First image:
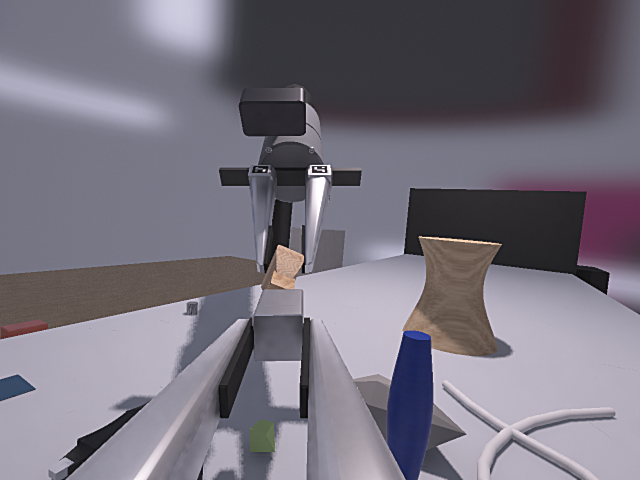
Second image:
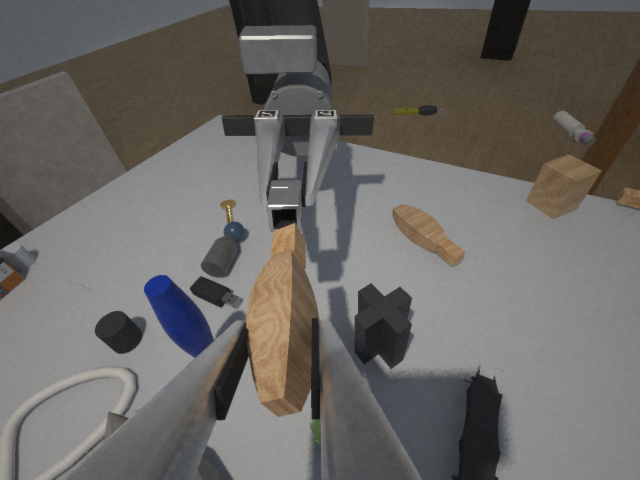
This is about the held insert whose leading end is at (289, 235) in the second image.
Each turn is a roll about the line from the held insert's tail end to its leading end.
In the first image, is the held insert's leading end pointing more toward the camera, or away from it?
Toward
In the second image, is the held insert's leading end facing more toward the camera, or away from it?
Away
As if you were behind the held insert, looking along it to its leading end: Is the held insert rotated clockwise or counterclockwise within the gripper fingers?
Counterclockwise
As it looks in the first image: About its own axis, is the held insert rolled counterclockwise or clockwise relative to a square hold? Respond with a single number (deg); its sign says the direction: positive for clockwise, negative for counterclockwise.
24
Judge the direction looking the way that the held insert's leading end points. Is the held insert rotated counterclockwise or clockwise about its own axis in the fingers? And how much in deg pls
Counterclockwise, 24 deg
